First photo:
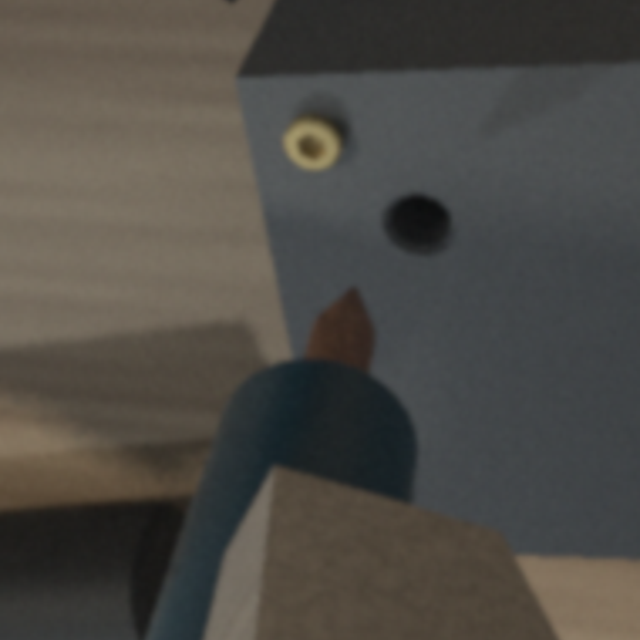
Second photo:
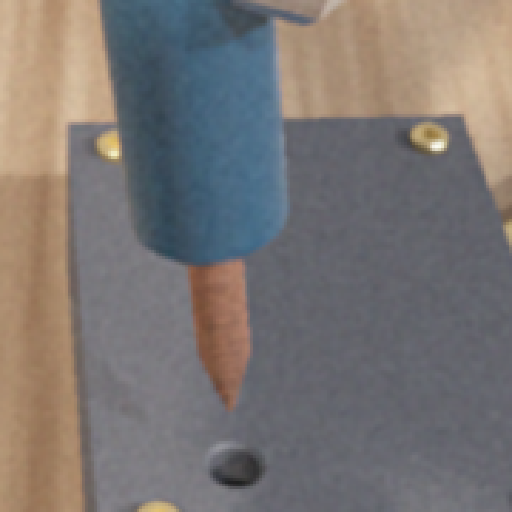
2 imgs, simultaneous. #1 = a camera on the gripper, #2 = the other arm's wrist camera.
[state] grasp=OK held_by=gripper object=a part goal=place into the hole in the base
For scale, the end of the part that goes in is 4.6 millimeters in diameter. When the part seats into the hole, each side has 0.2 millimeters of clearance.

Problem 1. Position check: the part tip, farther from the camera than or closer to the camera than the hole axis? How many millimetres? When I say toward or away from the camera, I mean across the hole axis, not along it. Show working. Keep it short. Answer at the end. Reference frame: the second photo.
The second photo: tip at x=229, y=408, hole at x=234, y=464
The first photo: tip at x=354, y=290, hole at x=419, y=224
Let g be the gap along the axis, d the offset away from the second photo's camera, and s the offset to the right in the second photo
s ≈ -1.1 mm
In the second photo it looks 4.9 mm out along the axis: 0.64 g + 0.77 d = 4.9
In the first photo it looks -3.2 mm across the axis (right is positive): 0.99 d + 0.15 s = -3.2
Solving: g = 11.3 mm, d = -3.1 mm
Answer: closer, 3.1 mm
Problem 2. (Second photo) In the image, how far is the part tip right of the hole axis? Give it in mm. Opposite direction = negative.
-1.1
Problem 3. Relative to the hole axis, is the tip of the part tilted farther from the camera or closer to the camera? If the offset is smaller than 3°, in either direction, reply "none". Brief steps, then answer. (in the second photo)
If it were straight, the part would be seen about 42° from end-on
It's seen about 47° from end-on
Its tail end leans 47 - 42 = 5° farther from the camera, so its tip points closer to the camera
Answer: closer
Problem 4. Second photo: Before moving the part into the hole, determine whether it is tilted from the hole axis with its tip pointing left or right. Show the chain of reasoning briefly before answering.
Tip at x=229, y=408
30 mm back along its center line: x=199, y=121
If it were straight, that would be at x=261, y=142
The difference has a component of 65.0 px left
At about 13.26 px/mm, that's 65.0 / 13.26 = 4.9 mm
Its tail end leans asin(4.9 / 30) = 9° that way, so its tip points right
Answer: right
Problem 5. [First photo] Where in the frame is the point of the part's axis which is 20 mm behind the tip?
x=320, y=435
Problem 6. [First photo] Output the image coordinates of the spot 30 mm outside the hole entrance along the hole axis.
x=342, y=480
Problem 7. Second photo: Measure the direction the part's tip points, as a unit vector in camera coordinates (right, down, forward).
[0.12, 0.74, 0.66]
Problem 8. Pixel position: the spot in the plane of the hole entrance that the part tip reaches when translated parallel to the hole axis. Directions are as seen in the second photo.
x=220, y=487
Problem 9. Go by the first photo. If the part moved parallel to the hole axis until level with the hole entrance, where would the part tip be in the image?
x=382, y=206
